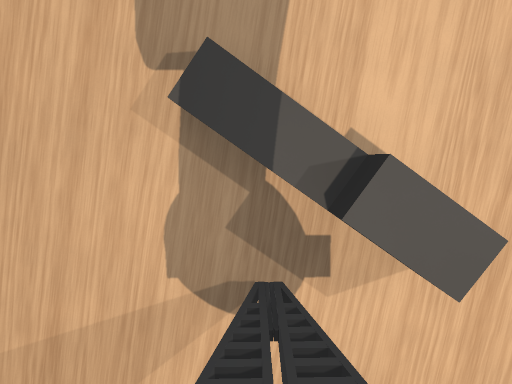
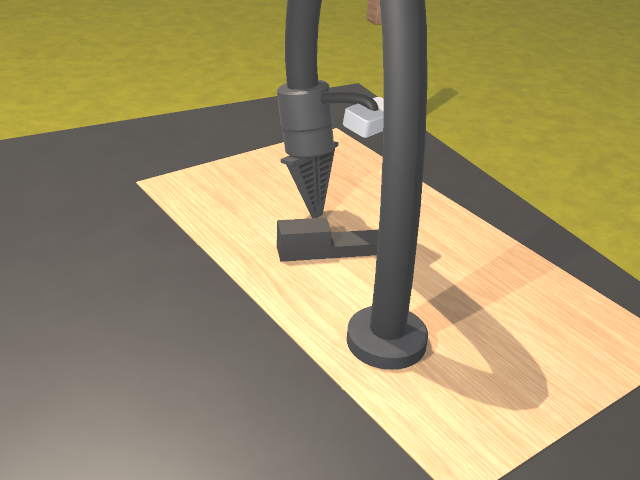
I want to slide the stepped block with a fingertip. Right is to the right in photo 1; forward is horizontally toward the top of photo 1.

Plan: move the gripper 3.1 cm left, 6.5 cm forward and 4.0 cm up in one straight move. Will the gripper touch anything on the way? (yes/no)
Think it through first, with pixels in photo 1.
Path of the gripper's tip: (268, 287) to (196, 168)
Height above the table: 1.1 cm to 5.1 cm
Nothing is in the way.
Answer: no

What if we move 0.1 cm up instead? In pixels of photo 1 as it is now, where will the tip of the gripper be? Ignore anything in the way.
(268, 287)
